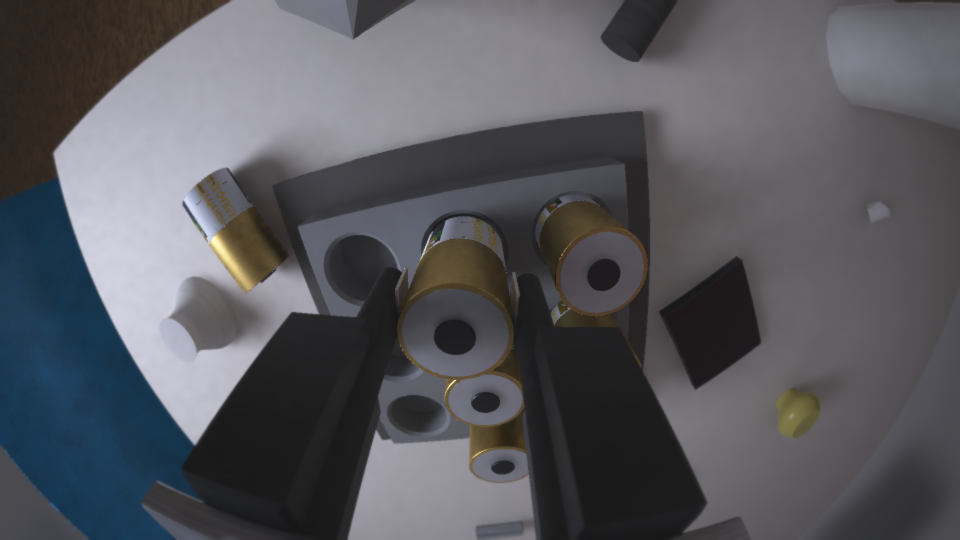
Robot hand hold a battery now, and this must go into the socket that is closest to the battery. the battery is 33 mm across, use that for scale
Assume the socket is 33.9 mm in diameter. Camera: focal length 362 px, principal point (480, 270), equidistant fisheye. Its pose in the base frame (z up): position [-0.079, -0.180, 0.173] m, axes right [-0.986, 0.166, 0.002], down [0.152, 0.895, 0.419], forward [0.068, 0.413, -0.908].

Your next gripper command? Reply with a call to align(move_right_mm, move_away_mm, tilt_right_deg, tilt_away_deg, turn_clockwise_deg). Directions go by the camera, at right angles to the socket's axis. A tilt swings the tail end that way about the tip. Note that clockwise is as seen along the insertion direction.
align(0.0, 0.4, 0, 0, 0)

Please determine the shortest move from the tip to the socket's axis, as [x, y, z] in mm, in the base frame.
[0.1, 0.4, 0.0]

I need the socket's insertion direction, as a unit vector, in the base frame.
[0.00, 0.00, -1.00]

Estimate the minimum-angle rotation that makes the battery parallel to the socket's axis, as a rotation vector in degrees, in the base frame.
[0, 0, 0]

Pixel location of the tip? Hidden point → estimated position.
(464, 253)

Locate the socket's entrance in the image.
(464, 252)

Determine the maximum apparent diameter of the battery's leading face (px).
77

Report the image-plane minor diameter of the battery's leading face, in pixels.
71

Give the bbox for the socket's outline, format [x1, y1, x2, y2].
[425, 214, 503, 287]

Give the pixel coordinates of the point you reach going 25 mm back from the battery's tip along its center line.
(461, 279)

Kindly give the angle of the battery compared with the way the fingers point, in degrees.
0

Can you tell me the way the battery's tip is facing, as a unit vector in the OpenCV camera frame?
[0.00, -0.42, 0.91]

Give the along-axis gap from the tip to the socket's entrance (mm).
2

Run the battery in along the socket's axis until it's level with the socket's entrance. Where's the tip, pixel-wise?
(464, 251)

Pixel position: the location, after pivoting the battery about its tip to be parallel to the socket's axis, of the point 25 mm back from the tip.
(461, 279)

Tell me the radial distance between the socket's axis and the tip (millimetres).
0

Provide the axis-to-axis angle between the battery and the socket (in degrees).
0
